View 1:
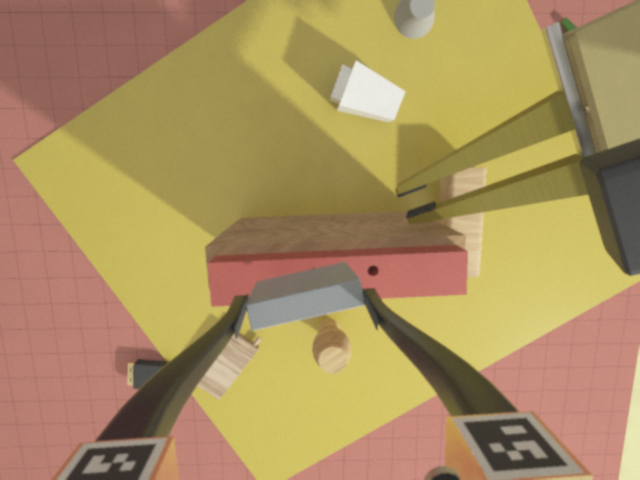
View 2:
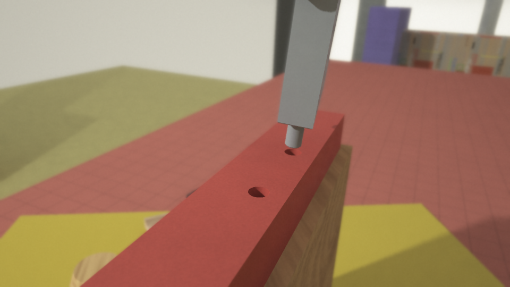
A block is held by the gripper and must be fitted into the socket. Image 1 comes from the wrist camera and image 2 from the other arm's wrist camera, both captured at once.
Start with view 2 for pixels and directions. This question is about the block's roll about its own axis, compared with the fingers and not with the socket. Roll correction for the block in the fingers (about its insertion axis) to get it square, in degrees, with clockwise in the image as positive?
9°
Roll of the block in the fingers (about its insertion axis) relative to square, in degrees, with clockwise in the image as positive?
-9°
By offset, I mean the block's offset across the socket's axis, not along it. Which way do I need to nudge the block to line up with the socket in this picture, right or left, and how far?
Left, 6.1 mm
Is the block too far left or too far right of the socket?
right
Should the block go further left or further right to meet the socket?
left
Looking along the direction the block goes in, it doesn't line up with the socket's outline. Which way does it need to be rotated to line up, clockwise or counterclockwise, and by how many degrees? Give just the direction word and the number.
clockwise 9
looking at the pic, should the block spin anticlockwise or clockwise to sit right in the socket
clockwise
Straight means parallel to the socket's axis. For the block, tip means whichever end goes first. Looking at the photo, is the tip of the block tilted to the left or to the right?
To the left.
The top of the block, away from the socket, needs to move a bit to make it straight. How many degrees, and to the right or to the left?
5° to the left
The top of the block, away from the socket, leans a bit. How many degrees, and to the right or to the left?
5° to the right
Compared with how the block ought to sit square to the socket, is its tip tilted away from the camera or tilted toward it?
Away from the camera
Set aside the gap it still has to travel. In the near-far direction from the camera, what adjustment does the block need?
Move it nearer the camera.
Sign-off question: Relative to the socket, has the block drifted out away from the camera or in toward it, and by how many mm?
Out away from the camera, 21.3 mm
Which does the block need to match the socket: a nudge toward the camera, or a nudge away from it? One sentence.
It needs a nudge toward the camera.
